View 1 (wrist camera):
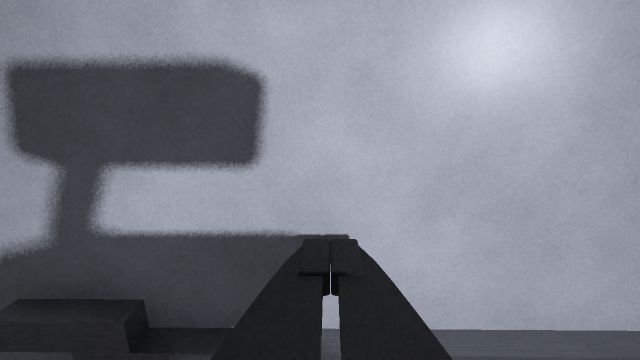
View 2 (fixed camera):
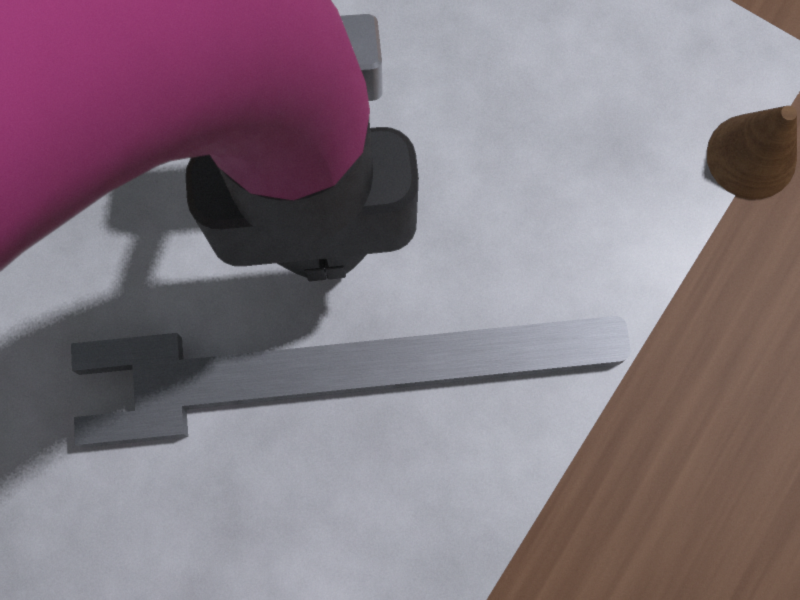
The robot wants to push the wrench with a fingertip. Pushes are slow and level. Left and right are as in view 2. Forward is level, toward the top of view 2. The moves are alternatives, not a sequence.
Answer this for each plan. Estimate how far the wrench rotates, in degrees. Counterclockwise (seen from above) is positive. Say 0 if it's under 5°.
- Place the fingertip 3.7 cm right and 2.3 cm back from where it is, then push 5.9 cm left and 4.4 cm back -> 0
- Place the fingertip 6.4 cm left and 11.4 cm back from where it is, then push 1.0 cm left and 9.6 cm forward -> -25
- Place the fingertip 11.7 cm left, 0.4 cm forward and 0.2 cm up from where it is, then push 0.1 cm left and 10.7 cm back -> 22
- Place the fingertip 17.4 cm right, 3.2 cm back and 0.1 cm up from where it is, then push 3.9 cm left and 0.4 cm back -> 0
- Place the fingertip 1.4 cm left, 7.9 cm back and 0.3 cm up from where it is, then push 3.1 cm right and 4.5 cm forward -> 0
